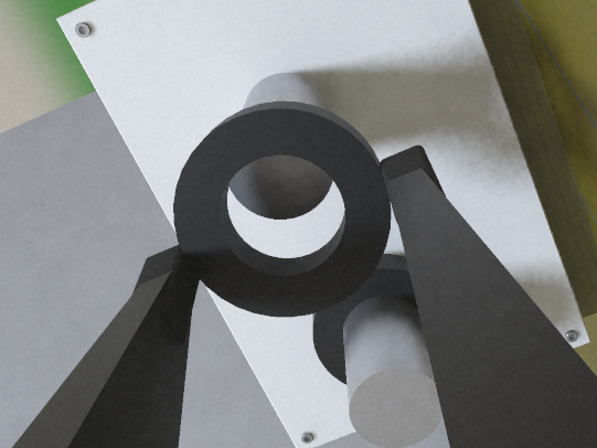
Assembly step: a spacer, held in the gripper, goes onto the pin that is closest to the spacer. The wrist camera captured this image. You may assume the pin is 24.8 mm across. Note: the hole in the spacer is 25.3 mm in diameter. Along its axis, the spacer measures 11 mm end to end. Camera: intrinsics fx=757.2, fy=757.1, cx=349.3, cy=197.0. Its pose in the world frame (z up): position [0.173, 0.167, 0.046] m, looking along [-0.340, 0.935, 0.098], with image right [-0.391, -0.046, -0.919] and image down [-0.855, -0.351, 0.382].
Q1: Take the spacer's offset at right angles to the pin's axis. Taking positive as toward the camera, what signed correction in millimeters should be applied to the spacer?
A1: +3.2 mm
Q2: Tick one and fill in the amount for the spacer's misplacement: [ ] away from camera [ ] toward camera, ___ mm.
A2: Away from camera, 3.2 mm
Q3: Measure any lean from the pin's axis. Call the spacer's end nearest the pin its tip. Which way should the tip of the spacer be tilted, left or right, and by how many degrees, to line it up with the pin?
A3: Left, 3 degrees
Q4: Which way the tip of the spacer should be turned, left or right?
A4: It should be turned to the left.
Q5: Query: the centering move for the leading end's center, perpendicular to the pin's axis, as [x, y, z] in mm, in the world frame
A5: [3.9, 0.0, 0.3]
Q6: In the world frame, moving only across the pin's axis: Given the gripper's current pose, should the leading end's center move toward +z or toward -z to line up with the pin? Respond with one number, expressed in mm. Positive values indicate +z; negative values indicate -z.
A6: 0.3
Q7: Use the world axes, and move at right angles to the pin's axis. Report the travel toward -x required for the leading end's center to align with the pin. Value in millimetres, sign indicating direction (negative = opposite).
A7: -3.9
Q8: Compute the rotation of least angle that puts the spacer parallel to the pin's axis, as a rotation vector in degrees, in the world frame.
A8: [0, 0, -6]
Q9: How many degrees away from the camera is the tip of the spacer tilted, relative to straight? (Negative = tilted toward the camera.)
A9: 5°
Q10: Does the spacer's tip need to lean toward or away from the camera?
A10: It needs to lean toward the camera.
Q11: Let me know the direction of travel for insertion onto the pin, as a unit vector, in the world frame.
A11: [0.00, 1.00, 0.00]
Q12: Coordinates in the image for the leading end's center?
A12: (286, 202)
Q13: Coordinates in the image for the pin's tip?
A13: (279, 169)
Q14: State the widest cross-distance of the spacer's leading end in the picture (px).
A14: 204
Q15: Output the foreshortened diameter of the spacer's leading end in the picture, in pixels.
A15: 195
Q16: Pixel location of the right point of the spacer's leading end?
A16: (387, 214)
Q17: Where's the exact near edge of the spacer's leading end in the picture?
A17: (297, 101)
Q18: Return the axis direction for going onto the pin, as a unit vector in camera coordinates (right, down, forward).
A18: [-0.05, -0.35, 0.94]
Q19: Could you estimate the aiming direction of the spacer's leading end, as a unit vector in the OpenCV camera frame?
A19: [-0.01, -0.26, 0.97]
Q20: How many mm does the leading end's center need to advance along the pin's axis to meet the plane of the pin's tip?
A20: 12.2 mm
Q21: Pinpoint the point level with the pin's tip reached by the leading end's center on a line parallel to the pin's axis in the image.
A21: (288, 183)
